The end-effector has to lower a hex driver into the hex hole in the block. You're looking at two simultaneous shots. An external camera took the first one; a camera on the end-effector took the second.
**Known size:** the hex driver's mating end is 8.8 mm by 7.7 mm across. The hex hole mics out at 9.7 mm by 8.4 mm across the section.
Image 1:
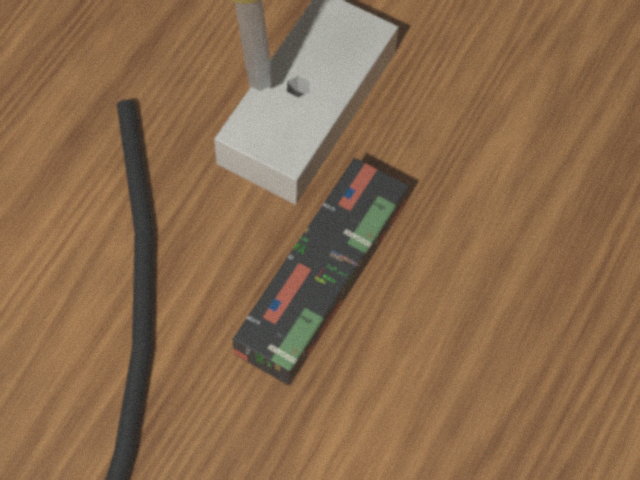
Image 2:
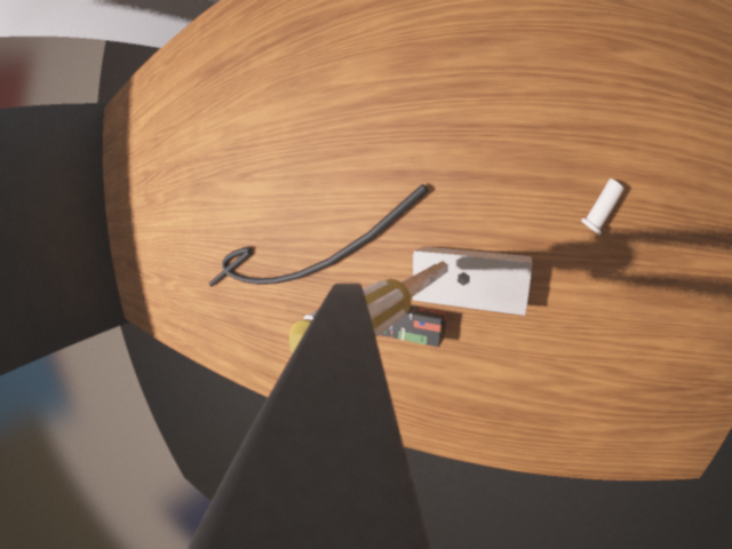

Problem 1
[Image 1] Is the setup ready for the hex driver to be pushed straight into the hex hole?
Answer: Not yet. Swing the hex driver's rear end 3 degrees right and 4 degrees away from the camera, pivoting on its tip. Shift the hex driver 13.6 mm right and 5.1 mm away from the camera. Then slide it straight in.
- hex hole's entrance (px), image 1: (298, 86)
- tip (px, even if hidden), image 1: (260, 81)
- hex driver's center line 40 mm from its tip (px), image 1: (251, 21)
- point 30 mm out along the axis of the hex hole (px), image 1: (298, 39)
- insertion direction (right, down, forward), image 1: [-0.02, 0.45, 0.90]
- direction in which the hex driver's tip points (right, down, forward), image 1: [0.03, 0.38, 0.92]
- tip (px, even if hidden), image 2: (442, 267)
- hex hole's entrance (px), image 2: (463, 278)
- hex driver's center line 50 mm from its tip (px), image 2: (407, 289)
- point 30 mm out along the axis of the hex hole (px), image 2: (453, 293)
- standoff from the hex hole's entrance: 11.6 mm
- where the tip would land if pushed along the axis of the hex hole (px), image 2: (447, 263)
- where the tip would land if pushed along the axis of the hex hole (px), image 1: (261, 98)
